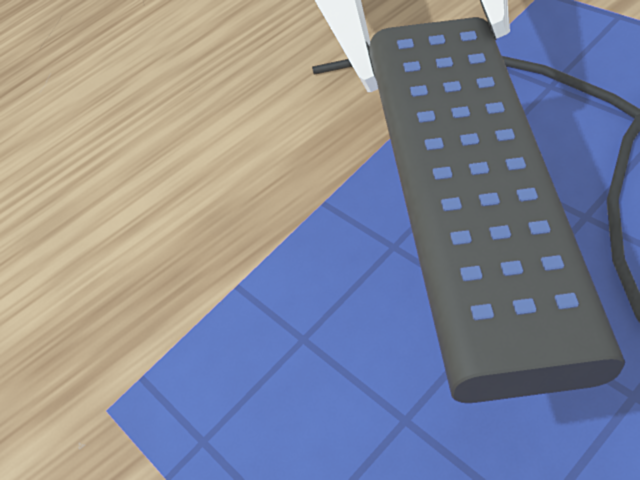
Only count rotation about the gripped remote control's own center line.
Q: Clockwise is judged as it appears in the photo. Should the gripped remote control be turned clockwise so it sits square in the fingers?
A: no

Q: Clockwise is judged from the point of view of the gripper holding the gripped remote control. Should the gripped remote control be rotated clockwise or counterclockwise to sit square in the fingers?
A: clockwise
